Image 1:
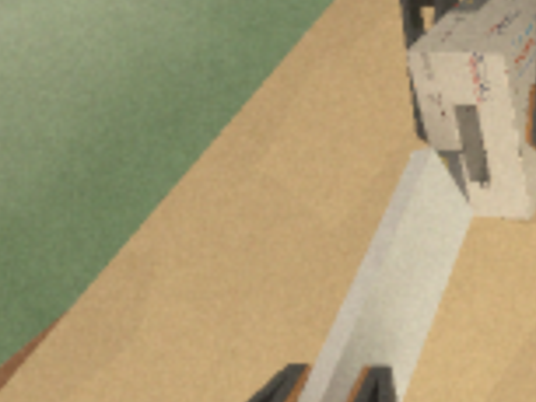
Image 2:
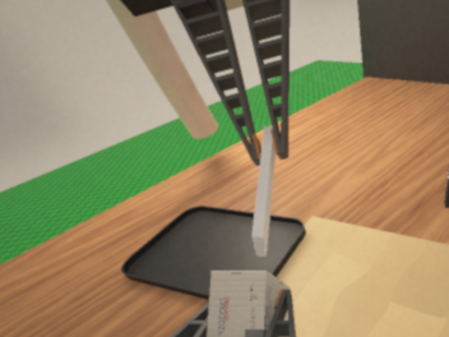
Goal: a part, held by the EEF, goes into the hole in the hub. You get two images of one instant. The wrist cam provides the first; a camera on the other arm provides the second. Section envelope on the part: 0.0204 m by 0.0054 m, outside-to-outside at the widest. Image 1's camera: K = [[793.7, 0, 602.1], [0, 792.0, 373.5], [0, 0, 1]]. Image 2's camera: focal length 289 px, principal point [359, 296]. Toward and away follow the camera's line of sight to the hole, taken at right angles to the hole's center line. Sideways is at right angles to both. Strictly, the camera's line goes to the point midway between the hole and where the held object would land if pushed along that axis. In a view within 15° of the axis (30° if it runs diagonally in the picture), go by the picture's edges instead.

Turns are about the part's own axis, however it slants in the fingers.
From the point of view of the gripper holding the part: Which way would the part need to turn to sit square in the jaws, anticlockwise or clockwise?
Clockwise
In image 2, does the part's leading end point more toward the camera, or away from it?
Toward
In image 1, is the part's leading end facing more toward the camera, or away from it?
Away
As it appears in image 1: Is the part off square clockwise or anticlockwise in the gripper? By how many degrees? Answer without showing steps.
Anticlockwise, 19 degrees
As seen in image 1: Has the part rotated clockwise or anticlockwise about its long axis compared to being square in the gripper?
Anticlockwise
